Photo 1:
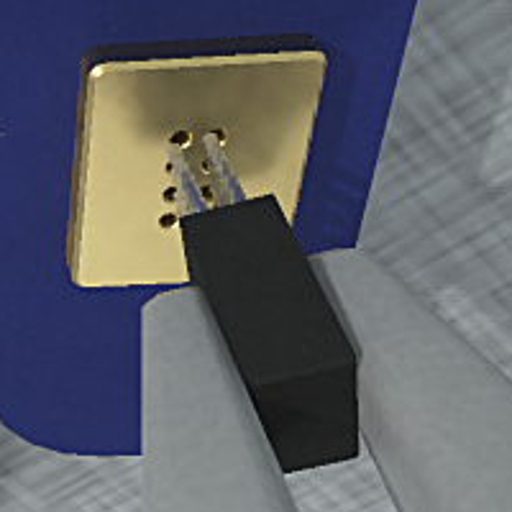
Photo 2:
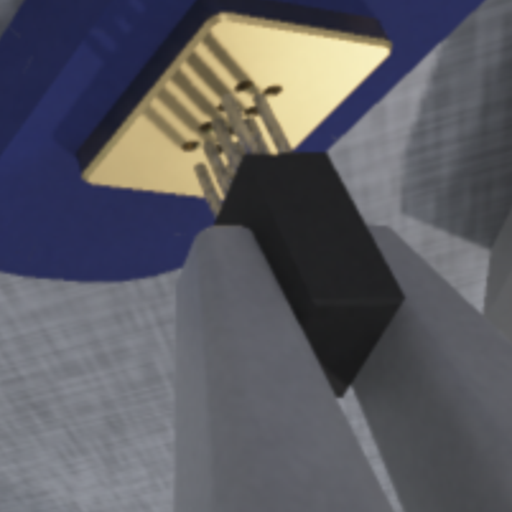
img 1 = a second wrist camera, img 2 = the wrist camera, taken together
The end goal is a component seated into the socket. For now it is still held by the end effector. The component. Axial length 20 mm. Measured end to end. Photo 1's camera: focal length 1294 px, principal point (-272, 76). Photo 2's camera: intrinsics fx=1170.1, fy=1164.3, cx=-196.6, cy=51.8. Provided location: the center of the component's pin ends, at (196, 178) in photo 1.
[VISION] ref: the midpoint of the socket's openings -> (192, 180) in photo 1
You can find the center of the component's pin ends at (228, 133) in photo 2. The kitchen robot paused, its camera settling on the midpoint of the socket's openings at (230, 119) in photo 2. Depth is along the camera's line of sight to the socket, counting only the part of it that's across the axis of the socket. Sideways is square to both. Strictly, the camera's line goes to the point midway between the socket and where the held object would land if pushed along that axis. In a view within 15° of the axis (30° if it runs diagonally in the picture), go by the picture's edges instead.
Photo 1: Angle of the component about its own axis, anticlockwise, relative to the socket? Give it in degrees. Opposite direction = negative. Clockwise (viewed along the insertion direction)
14

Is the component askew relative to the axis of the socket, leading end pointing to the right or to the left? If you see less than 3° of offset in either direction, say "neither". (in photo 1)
neither

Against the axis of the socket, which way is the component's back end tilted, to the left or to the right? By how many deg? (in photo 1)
1° right

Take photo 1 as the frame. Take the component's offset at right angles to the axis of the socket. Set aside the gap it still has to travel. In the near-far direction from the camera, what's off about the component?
It's too near the camera.

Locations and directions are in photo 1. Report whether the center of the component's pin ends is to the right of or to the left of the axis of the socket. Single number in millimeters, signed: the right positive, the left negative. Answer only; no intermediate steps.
0.3

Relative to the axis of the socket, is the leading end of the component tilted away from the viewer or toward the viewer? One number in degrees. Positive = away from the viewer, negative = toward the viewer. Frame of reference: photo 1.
-8

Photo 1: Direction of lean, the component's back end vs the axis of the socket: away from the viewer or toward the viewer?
Away
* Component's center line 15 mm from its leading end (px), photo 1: (274, 349)
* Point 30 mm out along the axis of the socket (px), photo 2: (388, 501)
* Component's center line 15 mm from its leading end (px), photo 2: (299, 287)
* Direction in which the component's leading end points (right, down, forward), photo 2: [-0.05, -0.66, 0.75]
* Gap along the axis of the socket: 0.8 mm
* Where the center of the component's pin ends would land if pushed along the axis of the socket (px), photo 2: (225, 125)
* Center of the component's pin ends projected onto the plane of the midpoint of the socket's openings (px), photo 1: (193, 171)
